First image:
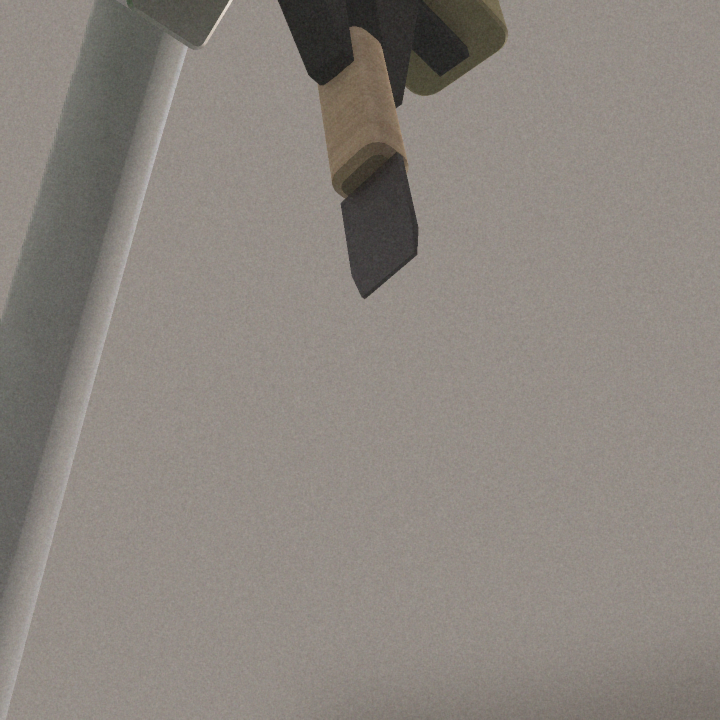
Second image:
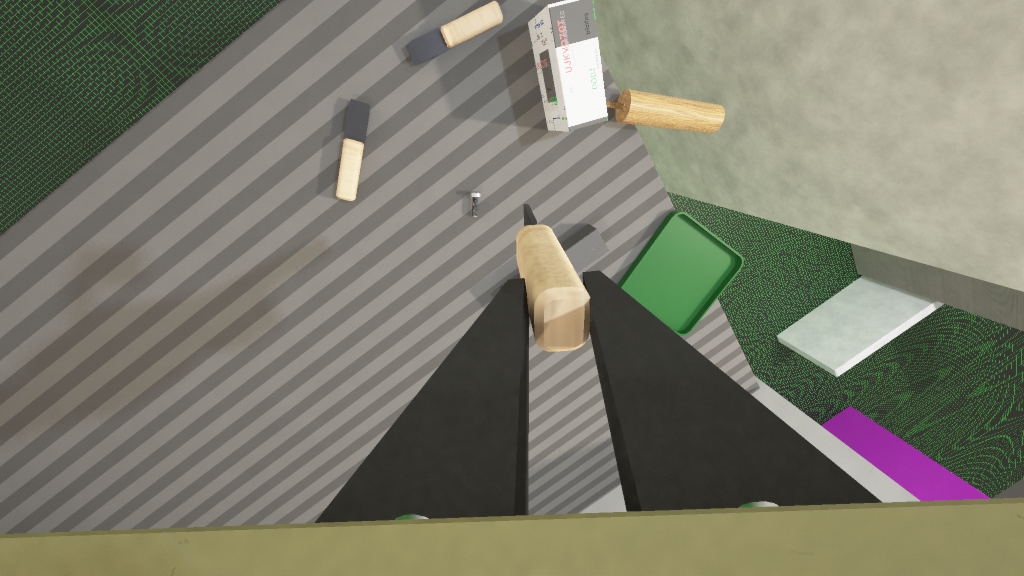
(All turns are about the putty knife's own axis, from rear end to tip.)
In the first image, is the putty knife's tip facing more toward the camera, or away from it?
Toward

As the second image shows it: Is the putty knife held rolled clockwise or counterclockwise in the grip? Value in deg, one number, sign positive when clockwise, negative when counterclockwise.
6

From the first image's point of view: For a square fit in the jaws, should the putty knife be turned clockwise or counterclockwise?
Clockwise

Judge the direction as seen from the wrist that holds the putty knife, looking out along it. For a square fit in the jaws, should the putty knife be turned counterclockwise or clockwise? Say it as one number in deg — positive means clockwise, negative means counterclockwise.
-6
